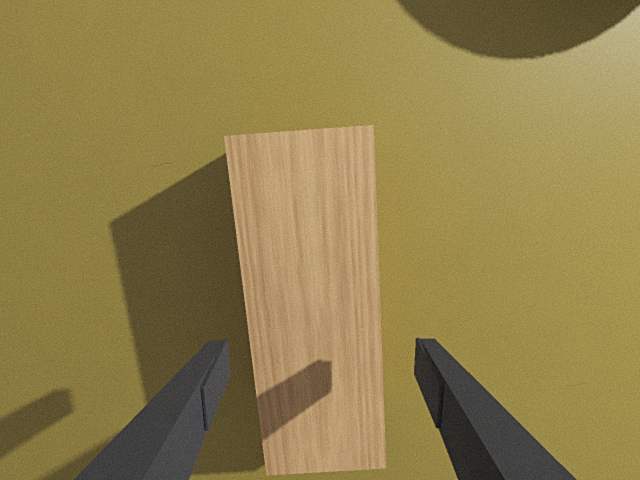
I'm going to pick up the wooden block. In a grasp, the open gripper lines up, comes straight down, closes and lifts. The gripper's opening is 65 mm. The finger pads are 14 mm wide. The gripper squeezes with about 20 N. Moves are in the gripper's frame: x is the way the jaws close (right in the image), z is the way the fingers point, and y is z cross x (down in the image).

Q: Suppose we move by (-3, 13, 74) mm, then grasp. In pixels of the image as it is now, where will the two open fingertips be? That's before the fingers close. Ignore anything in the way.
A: (257, 306) and (376, 305)

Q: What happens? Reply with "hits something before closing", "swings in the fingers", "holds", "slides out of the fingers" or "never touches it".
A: holds
